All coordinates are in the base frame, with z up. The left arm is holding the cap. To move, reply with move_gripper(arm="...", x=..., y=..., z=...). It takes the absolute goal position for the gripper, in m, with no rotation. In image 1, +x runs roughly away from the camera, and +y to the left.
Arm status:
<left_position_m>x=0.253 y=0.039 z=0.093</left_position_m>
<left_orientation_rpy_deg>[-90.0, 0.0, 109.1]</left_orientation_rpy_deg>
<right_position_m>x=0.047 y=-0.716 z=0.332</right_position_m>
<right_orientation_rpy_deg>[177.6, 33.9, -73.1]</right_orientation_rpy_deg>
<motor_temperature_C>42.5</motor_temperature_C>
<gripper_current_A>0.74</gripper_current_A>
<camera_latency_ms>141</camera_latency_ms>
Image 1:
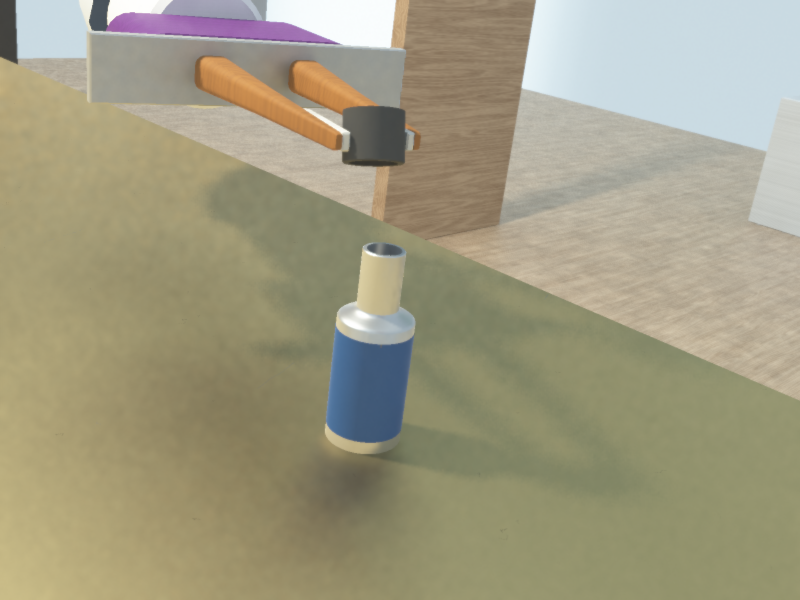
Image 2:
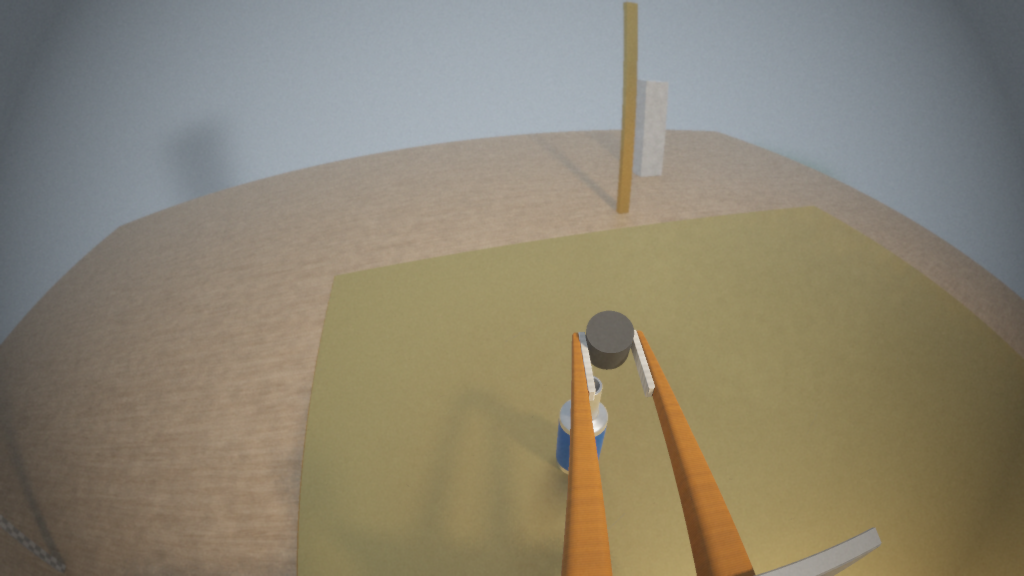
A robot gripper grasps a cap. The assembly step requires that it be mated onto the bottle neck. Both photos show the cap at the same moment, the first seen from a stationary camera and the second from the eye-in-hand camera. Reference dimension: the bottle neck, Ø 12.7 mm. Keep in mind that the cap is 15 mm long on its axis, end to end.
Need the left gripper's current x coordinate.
0.253
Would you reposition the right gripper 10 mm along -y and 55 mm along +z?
move_gripper(arm="right", x=0.047, y=-0.726, z=0.387)
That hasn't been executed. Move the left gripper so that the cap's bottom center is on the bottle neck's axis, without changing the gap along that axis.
move_gripper(arm="left", x=0.251, y=0.033, z=0.093)
